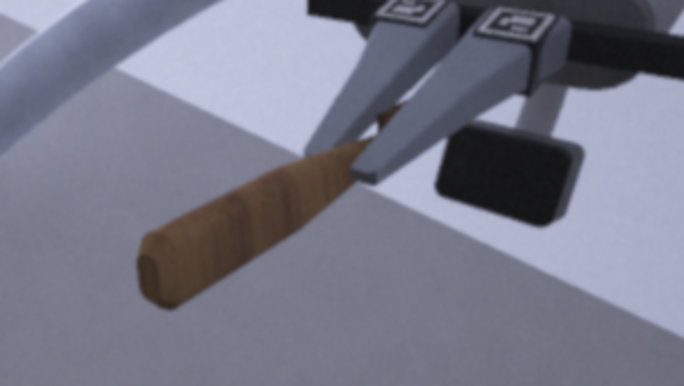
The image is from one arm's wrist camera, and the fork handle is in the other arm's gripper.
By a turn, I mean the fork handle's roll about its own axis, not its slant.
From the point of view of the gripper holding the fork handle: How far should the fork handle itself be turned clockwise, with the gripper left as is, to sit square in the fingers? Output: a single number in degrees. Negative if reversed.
-13
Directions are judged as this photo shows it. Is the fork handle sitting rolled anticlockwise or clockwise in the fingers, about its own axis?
Anticlockwise
